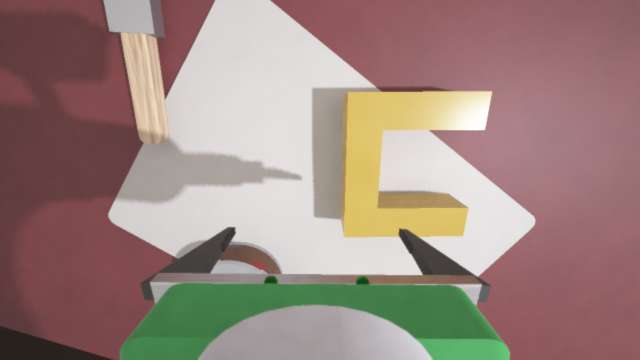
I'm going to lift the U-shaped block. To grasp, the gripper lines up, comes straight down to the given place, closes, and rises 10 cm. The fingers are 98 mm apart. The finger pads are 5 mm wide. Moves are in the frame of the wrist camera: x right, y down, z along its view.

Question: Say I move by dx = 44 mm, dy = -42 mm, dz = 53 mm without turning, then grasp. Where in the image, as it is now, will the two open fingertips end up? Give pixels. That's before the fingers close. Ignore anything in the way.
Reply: (312, 165) and (431, 167)

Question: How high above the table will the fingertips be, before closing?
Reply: 19 mm

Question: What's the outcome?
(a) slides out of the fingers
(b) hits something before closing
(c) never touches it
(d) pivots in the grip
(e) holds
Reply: e

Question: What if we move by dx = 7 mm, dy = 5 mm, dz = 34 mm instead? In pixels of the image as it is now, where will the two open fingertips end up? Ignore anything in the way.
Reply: (260, 226) and (392, 228)

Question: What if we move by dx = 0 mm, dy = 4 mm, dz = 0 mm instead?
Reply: (235, 236) and (398, 237)
